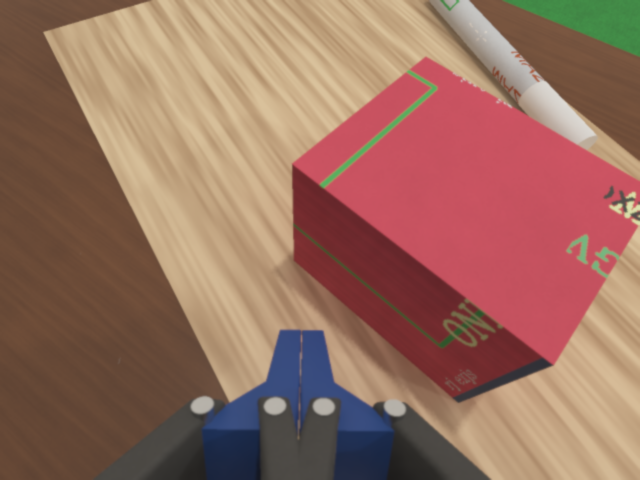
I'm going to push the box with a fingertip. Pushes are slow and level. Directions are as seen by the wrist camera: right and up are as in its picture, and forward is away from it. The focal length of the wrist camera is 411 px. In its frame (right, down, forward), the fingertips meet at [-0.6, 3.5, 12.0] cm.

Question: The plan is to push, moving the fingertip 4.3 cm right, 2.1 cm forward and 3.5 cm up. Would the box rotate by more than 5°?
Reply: No

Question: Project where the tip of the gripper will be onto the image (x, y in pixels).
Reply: [428, 240]
